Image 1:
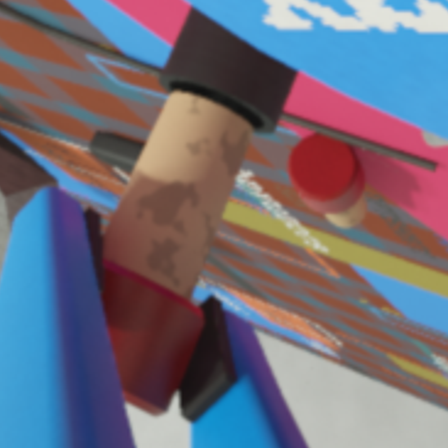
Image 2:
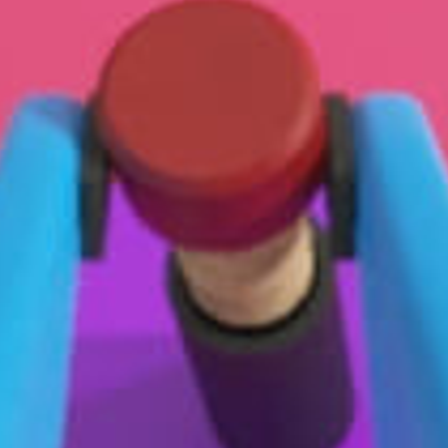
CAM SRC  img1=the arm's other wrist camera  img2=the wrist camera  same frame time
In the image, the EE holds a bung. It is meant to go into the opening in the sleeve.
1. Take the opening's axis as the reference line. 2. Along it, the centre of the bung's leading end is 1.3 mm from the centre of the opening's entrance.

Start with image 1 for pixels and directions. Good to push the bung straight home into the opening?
Yes. It's lined up and straight, so slide it straight in.
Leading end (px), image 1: [211, 114]
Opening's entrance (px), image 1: [216, 105]
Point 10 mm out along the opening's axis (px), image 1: [184, 180]
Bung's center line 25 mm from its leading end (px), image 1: [128, 309]
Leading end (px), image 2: [248, 264]
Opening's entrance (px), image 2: [249, 270]
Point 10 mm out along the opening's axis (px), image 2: [238, 225]
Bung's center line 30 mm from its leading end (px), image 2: [211, 111]
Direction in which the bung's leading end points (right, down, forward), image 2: [0.11, 0.55, 0.83]
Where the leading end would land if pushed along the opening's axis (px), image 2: [250, 270]
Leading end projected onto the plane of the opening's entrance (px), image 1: [215, 104]
